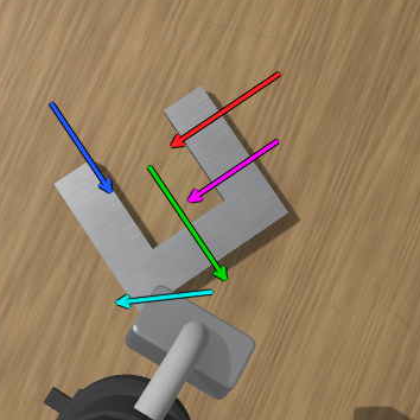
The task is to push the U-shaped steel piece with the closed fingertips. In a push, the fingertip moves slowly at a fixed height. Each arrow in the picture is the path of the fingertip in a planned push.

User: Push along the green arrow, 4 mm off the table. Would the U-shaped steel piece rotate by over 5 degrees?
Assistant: No.
